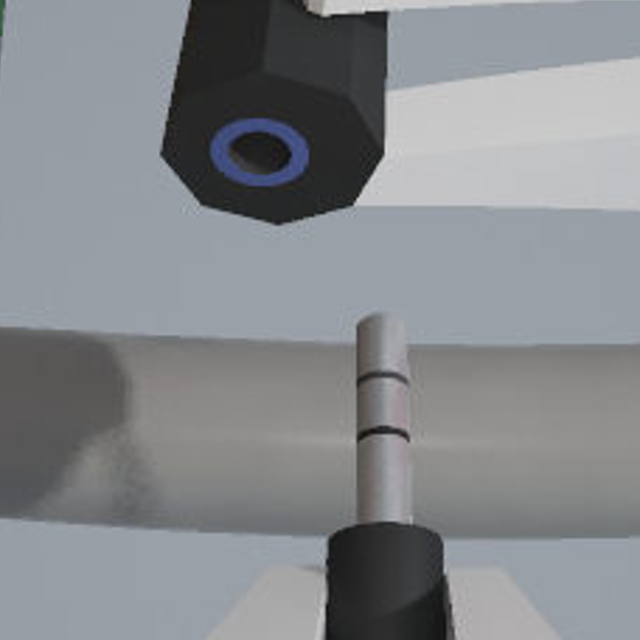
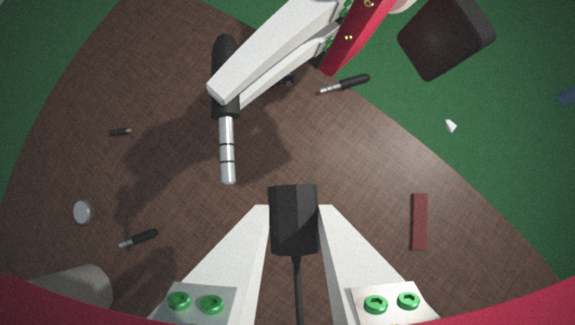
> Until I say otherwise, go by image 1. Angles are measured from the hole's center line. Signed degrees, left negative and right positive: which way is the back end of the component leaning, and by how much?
+1.9°
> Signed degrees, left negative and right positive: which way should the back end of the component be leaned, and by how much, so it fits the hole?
-1.9°
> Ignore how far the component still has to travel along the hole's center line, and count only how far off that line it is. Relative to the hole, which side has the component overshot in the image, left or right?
Right
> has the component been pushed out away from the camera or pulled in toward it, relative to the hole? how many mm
pushed out away from the camera, 28.3 mm
